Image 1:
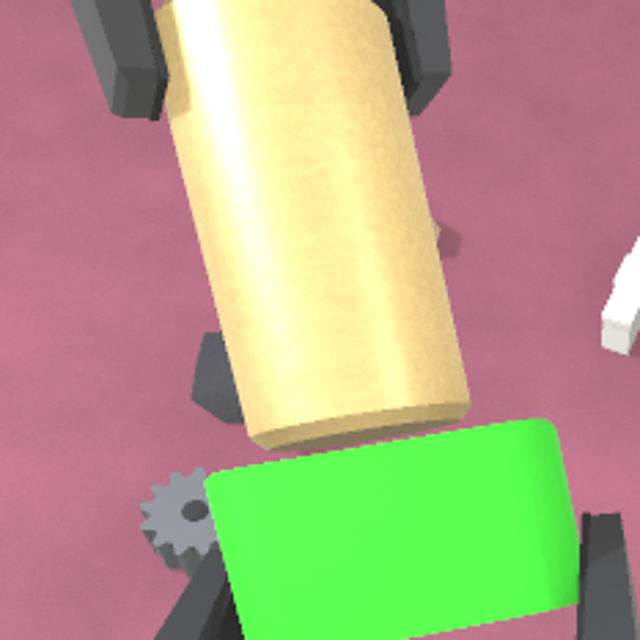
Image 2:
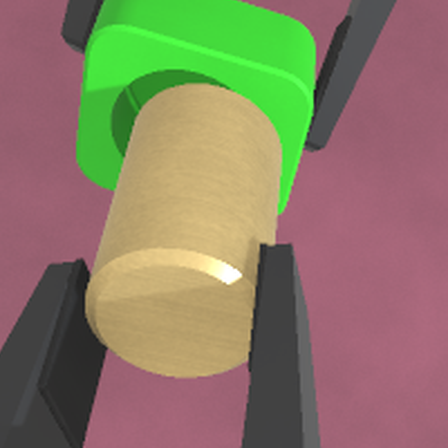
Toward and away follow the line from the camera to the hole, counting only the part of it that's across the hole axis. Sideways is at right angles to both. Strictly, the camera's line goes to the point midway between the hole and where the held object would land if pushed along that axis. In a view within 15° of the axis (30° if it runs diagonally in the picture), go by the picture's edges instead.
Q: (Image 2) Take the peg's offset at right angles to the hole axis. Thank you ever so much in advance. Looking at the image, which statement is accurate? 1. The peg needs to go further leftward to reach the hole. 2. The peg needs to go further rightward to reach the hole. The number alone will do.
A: 1
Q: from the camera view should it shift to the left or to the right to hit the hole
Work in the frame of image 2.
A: to the left
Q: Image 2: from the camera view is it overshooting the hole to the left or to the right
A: to the right
